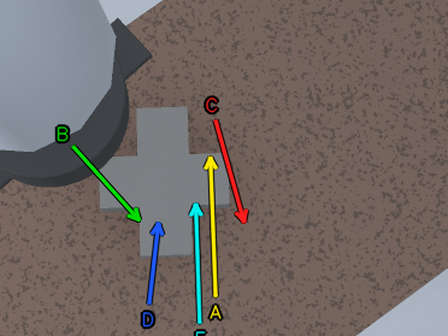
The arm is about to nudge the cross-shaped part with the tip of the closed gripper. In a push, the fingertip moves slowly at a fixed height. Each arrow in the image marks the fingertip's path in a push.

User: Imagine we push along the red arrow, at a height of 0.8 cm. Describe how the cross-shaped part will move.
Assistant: It slides, and turns clockwise by about 45° (seen from above).
